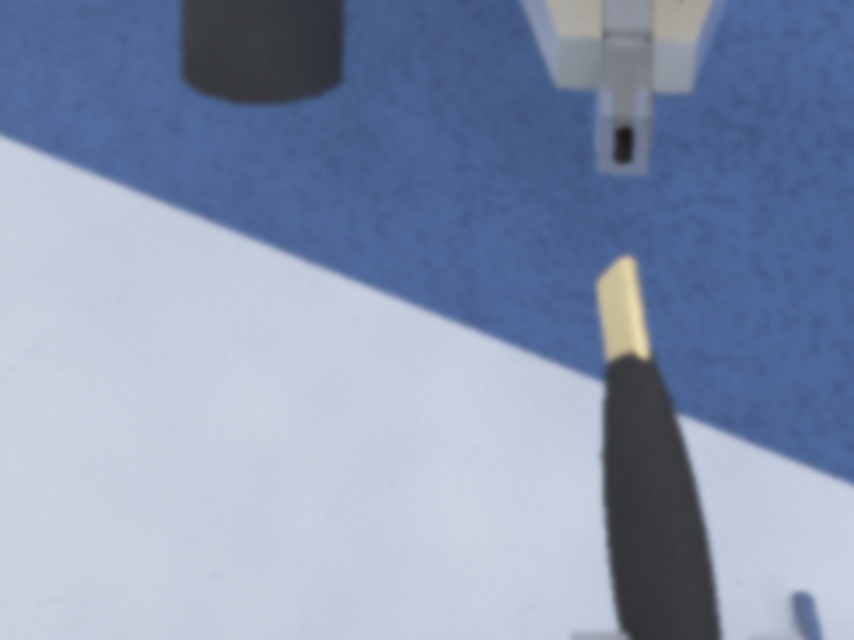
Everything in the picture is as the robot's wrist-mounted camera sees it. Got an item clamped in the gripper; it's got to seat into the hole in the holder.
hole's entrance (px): (624, 146)
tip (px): (615, 271)
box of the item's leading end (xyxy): [596, 257, 635, 286]
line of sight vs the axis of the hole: 54°
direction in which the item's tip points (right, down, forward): [-0.13, -0.82, 0.56]
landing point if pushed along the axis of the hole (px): (616, 127)
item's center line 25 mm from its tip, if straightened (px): (613, 556)
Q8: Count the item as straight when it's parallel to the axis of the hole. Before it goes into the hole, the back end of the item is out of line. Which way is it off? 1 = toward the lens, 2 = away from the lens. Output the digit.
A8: 2
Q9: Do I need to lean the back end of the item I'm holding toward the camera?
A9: Yes.
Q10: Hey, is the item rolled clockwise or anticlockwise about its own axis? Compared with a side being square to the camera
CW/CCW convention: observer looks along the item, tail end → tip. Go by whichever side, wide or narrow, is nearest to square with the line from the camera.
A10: clockwise
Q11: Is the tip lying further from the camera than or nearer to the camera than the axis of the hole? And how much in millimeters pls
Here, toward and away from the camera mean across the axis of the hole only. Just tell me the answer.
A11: nearer, 2.9 mm
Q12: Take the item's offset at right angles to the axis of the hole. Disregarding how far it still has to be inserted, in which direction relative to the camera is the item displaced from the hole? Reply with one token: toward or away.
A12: toward
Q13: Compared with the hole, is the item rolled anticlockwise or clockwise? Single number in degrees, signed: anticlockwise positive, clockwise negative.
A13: -22
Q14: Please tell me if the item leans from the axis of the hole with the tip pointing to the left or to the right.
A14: left
